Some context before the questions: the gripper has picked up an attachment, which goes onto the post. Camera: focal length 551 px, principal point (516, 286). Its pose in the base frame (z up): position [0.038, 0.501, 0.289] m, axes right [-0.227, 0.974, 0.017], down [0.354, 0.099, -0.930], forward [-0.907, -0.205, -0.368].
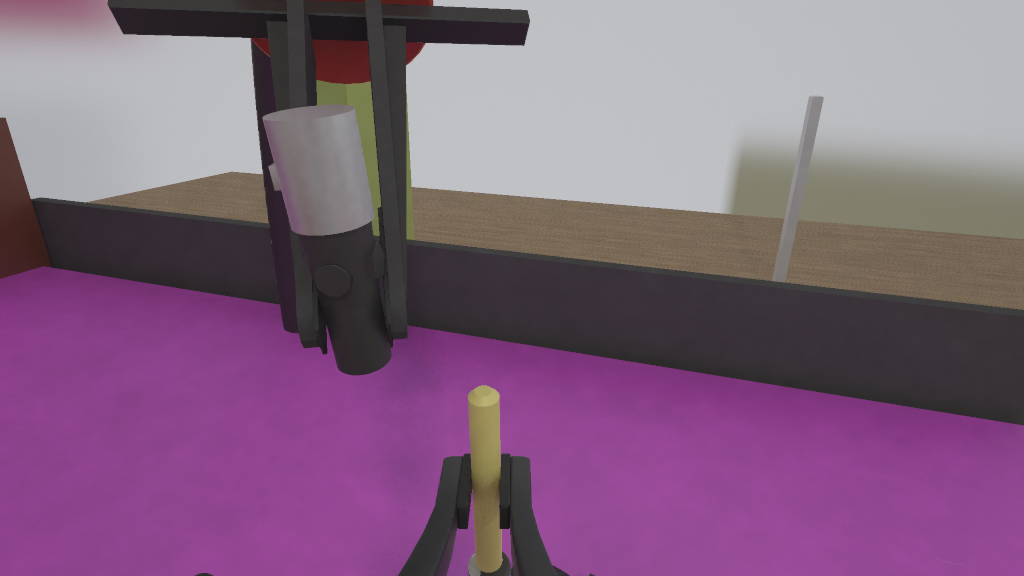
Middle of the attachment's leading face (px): (364, 360)
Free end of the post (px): (483, 390)
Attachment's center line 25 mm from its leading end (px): (343, 264)
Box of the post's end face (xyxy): [474, 385, 492, 396]
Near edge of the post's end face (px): (484, 396)
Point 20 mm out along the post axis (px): (480, 311)
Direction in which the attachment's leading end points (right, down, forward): [0.06, 0.89, 0.46]
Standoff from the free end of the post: 0.001 m
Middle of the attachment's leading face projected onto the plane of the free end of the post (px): (365, 363)
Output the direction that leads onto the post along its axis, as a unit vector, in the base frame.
[-0.09, 0.00, -1.00]
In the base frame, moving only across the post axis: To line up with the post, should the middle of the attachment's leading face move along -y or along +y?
+y
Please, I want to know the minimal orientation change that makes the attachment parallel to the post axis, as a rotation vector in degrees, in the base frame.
[-3, -1, 0]
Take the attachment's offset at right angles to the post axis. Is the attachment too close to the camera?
No.
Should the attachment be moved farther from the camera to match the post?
No
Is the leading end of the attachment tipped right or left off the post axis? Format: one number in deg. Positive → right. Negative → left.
+3
